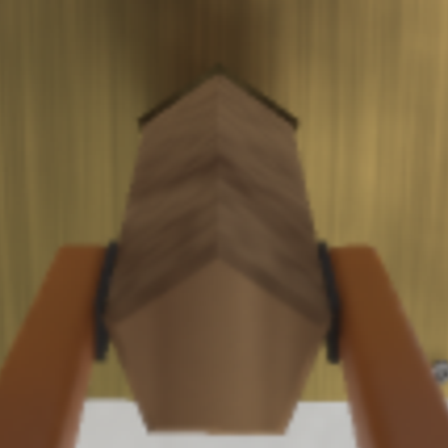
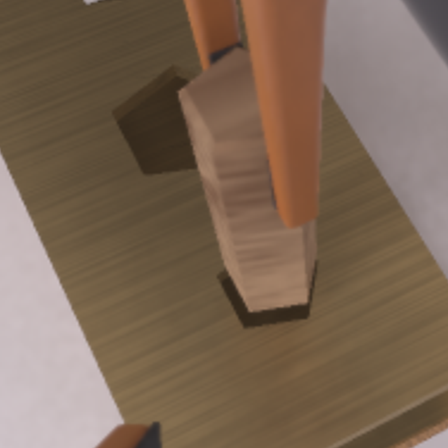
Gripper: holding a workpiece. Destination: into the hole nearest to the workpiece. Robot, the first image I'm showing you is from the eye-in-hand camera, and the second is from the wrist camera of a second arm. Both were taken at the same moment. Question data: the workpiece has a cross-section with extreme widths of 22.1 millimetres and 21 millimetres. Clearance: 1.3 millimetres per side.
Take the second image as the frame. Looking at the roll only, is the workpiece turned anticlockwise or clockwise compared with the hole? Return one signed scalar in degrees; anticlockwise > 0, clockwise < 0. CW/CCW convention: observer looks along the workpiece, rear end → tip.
0
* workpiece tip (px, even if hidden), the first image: (218, 146)
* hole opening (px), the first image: (218, 146)
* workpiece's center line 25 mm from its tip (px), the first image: (218, 202)
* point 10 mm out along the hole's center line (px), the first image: (218, 165)
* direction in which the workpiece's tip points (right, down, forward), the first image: [0.02, -0.24, 0.97]
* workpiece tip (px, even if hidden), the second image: (273, 273)
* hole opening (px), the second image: (270, 283)
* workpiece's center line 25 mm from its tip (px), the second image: (265, 223)
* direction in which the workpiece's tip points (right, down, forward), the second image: [-0.05, 0.38, 0.92]
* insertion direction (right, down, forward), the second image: [-0.05, 0.38, 0.92]
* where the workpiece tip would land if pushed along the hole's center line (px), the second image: (274, 281)
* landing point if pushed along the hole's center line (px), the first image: (218, 138)
